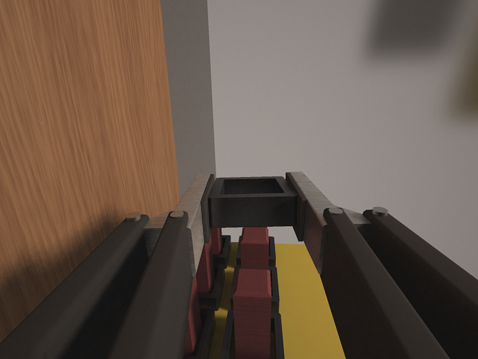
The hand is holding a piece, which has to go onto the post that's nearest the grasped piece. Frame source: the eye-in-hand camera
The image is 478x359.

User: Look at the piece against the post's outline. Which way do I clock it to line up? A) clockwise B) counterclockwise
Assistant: A

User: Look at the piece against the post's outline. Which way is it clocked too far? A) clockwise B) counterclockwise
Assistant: B

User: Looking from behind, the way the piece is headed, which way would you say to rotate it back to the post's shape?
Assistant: Clockwise.

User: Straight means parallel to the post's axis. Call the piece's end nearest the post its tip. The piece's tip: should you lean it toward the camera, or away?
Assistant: away
